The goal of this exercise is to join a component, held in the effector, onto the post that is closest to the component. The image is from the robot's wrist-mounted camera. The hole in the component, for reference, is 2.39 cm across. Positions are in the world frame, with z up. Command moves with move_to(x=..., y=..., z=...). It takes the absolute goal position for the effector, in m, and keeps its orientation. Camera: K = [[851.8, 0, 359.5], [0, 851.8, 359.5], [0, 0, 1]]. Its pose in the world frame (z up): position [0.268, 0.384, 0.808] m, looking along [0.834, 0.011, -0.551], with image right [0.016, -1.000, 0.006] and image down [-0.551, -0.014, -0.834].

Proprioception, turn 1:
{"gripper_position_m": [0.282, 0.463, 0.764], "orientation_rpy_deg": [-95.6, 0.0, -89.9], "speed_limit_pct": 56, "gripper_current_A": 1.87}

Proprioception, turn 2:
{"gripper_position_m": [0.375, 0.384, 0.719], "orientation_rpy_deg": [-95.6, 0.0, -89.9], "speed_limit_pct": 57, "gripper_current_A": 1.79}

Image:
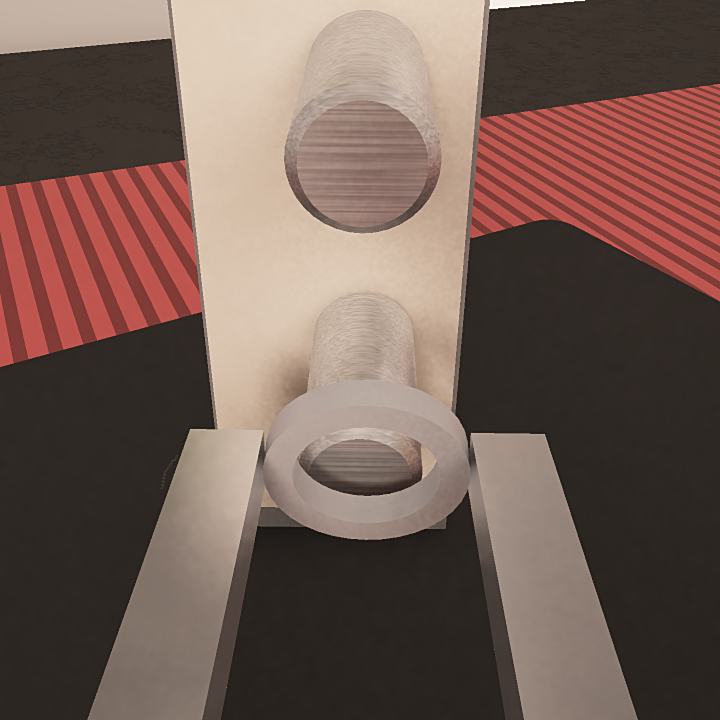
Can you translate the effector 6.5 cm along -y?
move_to(x=0.375, y=0.319, z=0.719)

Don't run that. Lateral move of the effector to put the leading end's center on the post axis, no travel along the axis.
move_to(x=0.375, y=0.385, z=0.705)

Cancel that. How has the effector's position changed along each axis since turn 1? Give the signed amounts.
[0.093, -0.079, -0.045]

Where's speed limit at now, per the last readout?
57%
